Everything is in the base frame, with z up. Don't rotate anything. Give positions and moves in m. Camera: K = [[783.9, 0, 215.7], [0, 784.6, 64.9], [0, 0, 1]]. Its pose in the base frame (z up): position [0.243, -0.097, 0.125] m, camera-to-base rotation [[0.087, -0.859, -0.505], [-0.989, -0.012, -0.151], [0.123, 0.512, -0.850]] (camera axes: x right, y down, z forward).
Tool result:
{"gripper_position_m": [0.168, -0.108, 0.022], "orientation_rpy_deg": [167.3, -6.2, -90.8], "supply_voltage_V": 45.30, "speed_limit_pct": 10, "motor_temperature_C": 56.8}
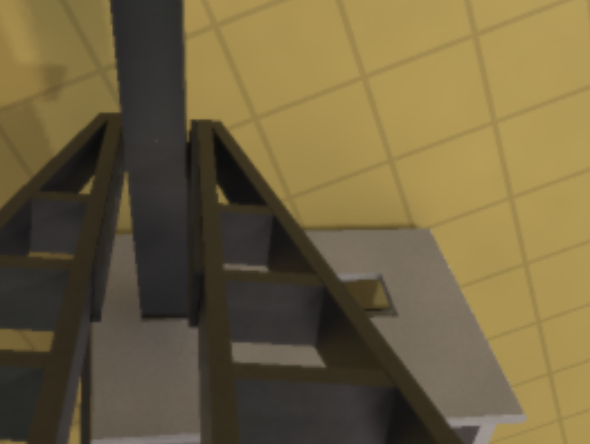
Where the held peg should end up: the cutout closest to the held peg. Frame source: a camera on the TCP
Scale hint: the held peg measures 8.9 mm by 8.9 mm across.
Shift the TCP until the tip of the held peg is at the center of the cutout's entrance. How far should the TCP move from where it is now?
[-0.004, 0.000, -0.001]
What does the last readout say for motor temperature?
56.8 C
